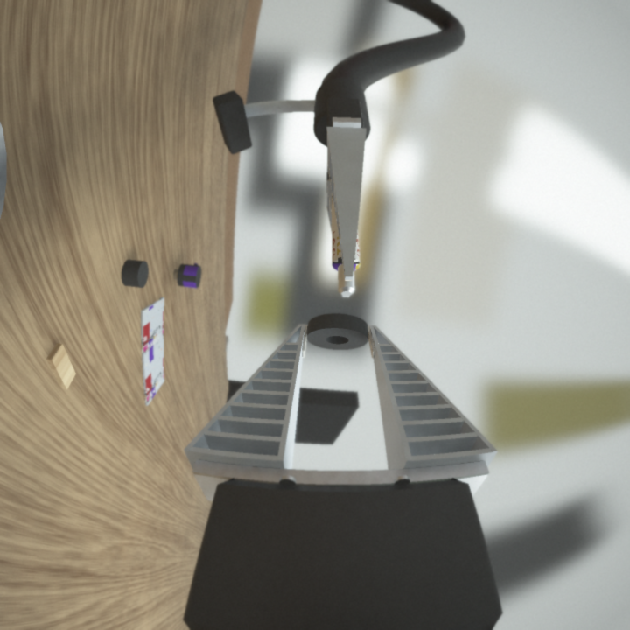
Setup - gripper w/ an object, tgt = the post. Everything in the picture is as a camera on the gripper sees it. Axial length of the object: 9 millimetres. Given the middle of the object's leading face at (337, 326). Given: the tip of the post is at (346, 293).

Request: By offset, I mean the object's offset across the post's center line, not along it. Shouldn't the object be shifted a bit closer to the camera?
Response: Yes

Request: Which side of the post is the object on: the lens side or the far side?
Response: the far side

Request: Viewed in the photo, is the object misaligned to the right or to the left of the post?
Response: Left

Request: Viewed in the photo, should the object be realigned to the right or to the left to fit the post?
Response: Right

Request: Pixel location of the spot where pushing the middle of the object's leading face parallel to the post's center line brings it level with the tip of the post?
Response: (337, 296)

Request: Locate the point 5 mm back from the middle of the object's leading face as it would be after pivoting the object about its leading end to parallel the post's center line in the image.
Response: (337, 334)

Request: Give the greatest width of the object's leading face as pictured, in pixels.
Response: 60

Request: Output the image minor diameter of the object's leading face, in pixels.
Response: 24
